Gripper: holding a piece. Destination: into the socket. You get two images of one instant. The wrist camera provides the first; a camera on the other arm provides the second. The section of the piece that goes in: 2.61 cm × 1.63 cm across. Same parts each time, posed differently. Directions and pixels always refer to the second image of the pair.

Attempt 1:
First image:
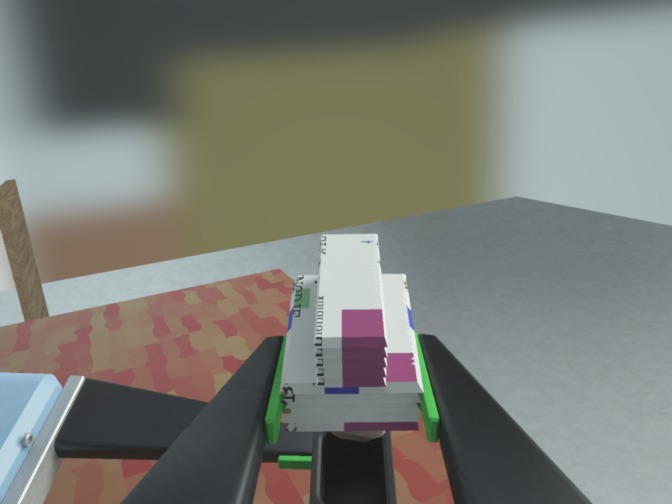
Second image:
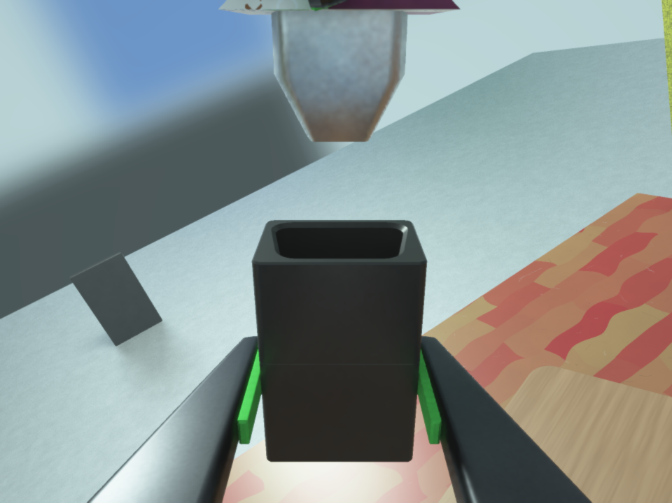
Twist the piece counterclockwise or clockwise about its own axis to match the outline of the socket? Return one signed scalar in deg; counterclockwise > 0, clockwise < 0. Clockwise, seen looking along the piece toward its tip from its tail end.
0
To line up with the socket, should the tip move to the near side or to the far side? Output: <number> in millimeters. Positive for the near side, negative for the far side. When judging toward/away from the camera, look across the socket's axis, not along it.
0
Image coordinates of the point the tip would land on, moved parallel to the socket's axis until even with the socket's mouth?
(339, 238)
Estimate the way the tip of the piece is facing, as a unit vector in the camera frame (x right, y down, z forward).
[0.00, 0.92, 0.40]

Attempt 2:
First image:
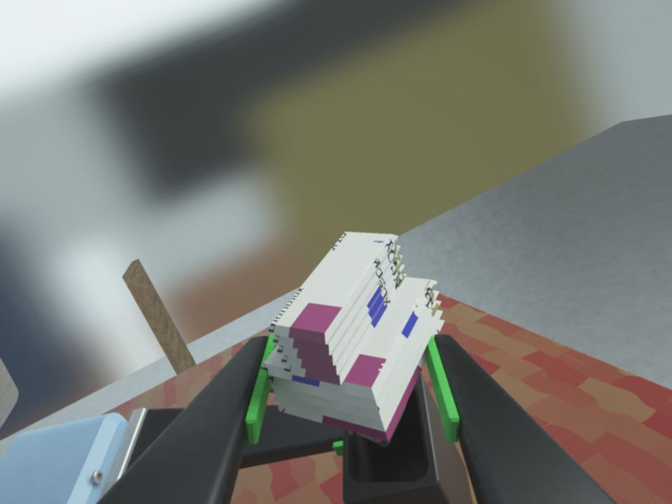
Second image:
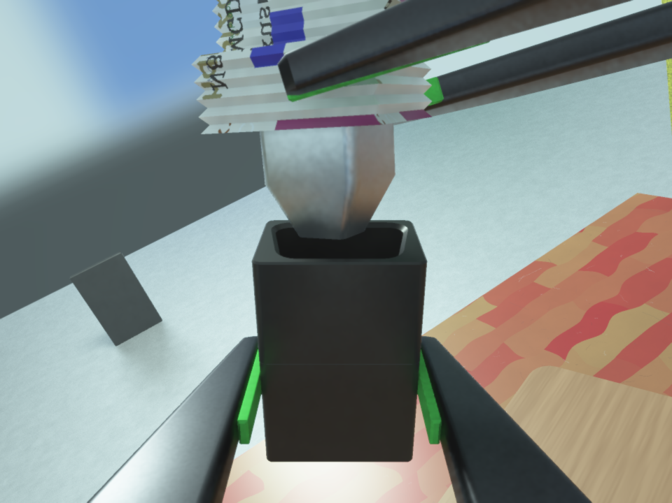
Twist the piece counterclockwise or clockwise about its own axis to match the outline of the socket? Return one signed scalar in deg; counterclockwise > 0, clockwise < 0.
26
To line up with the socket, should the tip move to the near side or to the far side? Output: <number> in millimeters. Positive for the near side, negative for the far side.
0
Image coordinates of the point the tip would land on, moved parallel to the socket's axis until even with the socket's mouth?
(329, 239)
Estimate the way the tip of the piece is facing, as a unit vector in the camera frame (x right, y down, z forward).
[0.07, 0.96, 0.27]

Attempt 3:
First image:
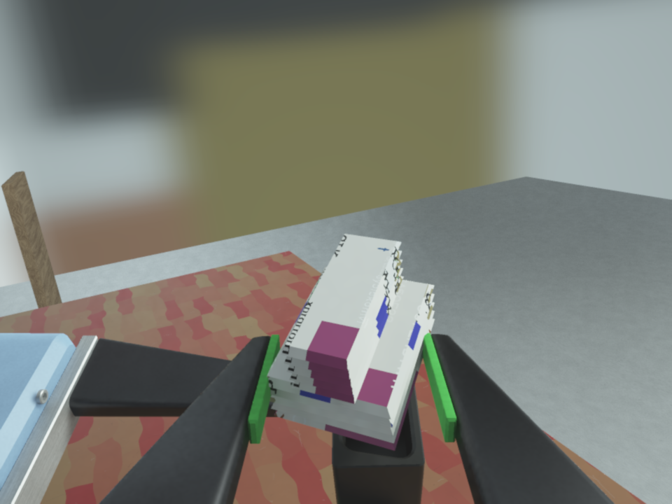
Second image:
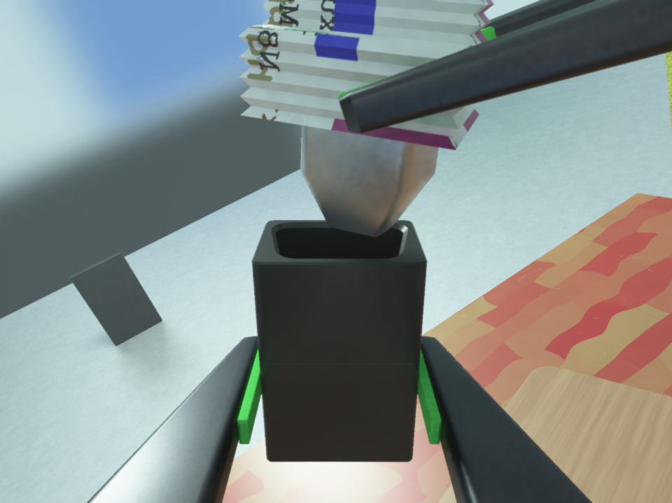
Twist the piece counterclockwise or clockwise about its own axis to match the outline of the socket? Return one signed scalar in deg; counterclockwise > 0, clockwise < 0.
21
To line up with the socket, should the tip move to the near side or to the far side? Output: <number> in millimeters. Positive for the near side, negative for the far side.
-2
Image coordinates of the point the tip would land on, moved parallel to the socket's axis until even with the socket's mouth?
(358, 243)
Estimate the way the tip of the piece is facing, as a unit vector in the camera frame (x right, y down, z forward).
[-0.07, 0.88, 0.46]
